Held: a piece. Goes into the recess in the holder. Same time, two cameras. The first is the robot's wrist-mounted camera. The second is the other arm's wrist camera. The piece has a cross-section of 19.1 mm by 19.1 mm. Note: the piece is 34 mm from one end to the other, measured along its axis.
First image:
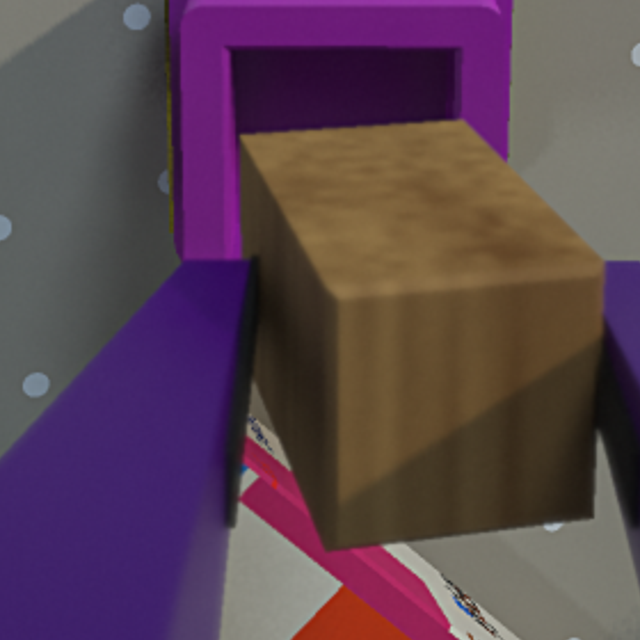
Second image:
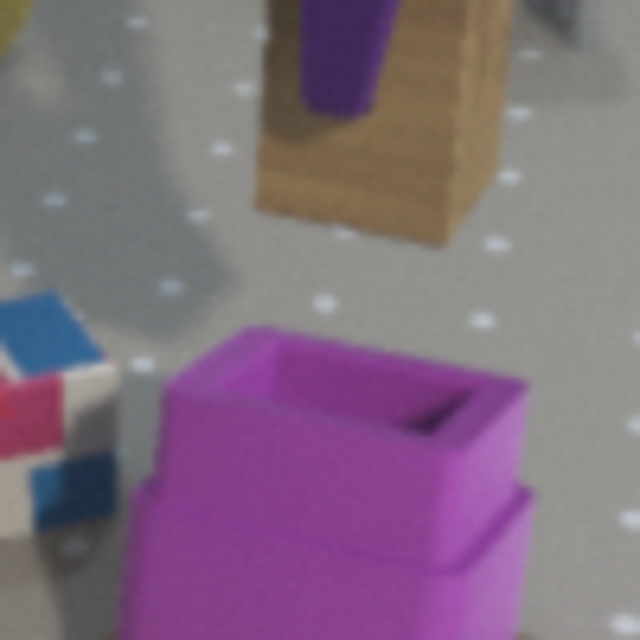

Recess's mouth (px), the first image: (341, 159)
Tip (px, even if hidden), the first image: (350, 232)
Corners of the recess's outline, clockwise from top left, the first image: (228, 52), (455, 52), (451, 263), (231, 263)
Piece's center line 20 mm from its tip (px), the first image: (413, 328)
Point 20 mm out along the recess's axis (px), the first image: (344, 239)
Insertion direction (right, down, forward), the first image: [-0.02, -0.26, 0.97]
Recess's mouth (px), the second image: (349, 384)
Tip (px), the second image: (376, 196)
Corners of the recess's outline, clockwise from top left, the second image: (214, 386), (278, 340), (480, 382), (426, 433)
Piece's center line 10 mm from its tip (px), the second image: (384, 104)
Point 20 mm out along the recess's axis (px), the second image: (372, 194)
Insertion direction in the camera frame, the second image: [-0.07, 0.98, 0.19]
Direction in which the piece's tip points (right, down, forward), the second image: [0.02, 0.92, 0.38]
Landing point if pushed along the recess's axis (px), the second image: (353, 386)
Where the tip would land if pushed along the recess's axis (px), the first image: (347, 154)

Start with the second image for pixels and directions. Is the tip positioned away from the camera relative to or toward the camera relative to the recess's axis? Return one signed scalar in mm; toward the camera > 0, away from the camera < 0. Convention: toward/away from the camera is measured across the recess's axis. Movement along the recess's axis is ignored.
0.6

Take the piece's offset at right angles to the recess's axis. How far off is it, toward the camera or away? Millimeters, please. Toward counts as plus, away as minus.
+0.6 mm

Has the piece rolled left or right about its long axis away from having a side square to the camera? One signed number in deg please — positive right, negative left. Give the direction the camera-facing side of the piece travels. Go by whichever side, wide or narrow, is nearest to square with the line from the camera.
-15

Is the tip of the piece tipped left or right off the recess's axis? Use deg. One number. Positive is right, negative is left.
2

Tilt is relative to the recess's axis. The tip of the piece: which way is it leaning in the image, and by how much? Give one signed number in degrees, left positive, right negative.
-2°

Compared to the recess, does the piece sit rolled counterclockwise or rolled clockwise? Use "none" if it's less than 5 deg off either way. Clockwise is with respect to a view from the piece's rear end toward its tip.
none

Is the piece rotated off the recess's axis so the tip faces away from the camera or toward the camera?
Away

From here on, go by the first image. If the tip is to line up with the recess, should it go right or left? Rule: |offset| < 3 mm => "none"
none

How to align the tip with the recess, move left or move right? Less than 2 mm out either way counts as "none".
none
